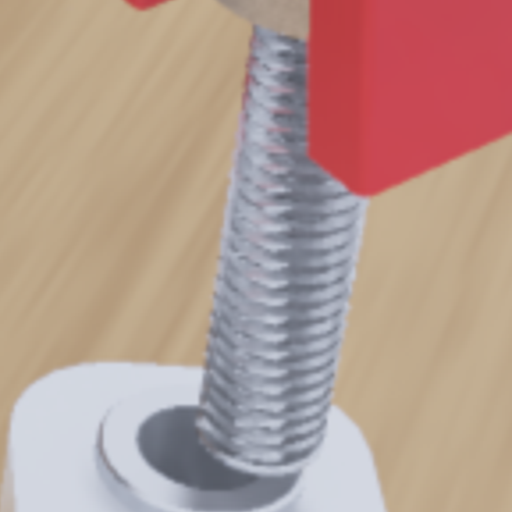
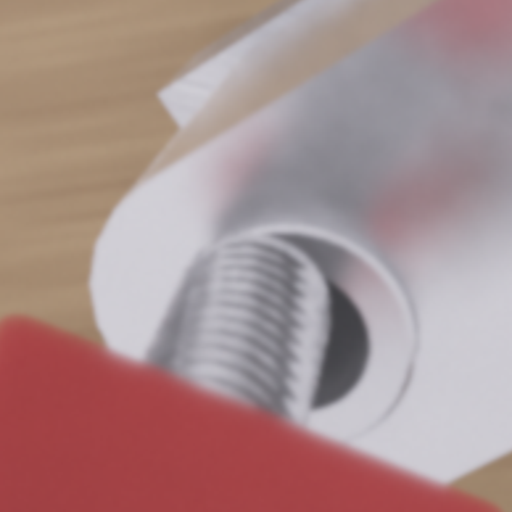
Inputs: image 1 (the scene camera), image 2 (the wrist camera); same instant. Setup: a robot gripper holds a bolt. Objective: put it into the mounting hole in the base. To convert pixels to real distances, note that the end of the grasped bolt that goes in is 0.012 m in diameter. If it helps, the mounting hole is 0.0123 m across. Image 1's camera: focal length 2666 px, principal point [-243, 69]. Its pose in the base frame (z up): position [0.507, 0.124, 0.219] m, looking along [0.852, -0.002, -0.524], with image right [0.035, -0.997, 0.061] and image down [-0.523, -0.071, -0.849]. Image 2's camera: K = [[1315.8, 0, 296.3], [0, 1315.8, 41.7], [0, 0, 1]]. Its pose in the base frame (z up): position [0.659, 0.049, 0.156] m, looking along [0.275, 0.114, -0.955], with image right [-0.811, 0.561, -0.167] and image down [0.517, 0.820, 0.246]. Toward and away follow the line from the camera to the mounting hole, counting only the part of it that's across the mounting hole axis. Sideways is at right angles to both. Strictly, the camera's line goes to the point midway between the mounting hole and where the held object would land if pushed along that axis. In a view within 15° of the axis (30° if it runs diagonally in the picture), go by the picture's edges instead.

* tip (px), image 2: [255, 302]
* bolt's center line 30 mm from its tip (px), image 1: [302, 167]

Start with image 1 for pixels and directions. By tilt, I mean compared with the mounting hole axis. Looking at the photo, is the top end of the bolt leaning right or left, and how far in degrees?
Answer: Left, 2°
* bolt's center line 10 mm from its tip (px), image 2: [232, 367]
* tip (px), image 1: [259, 435]
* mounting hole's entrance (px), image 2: [293, 341]
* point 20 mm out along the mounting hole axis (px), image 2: [239, 486]
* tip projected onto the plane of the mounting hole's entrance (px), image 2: [260, 290]
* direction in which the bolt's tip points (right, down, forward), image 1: [-0.02, 0.84, 0.54]
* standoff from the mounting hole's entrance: 2 mm
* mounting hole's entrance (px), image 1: [202, 447]
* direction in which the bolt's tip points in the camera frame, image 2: [0.13, -0.27, 0.96]
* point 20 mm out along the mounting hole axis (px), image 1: [235, 271]

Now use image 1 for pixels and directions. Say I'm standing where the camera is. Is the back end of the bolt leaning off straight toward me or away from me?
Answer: Toward

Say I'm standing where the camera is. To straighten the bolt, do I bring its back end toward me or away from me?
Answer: Away
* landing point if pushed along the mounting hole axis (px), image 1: [255, 452]
